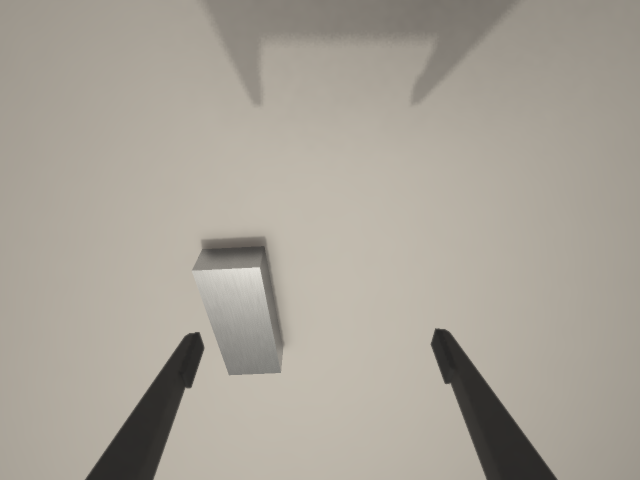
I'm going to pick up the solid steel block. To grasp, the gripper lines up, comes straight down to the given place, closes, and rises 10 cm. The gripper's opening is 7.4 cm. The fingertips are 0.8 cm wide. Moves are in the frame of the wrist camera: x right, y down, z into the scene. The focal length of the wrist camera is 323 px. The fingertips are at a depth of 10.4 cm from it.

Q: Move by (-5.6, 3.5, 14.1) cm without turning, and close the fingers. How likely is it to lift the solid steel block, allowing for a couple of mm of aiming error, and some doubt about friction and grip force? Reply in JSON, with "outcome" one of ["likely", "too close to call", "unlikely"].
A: {"outcome": "too close to call"}
